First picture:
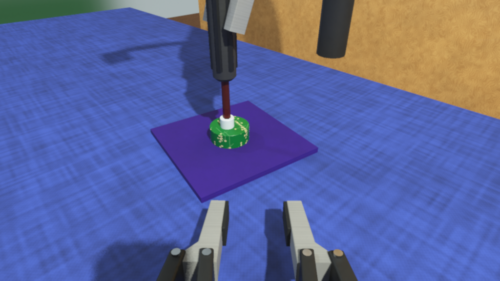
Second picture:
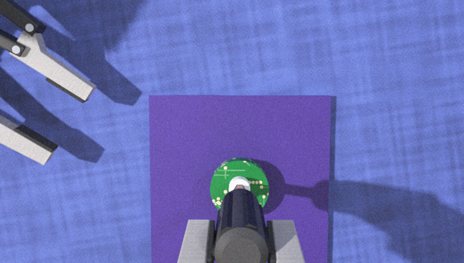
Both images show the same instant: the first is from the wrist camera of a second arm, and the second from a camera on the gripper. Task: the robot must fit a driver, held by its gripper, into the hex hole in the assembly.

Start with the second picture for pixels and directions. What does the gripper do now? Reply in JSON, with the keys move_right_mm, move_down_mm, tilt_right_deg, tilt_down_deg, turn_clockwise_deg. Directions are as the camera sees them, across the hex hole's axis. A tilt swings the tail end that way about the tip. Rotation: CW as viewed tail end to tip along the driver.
{"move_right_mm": -0.1, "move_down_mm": 0.0, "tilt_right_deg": 0, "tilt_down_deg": 0, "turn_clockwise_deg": 0}
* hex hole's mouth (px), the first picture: (226, 117)
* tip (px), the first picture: (226, 117)
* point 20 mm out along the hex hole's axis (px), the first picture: (225, 97)
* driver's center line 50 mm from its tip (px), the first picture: (224, 65)
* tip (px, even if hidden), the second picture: (239, 189)
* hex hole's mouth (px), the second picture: (239, 189)
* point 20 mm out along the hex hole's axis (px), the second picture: (239, 197)
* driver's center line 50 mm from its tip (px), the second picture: (240, 212)
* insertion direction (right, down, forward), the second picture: [0.01, -0.10, 1.00]
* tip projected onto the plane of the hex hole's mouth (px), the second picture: (239, 189)
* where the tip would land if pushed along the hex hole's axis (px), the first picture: (226, 117)
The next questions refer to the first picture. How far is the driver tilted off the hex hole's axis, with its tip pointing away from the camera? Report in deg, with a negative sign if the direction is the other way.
0
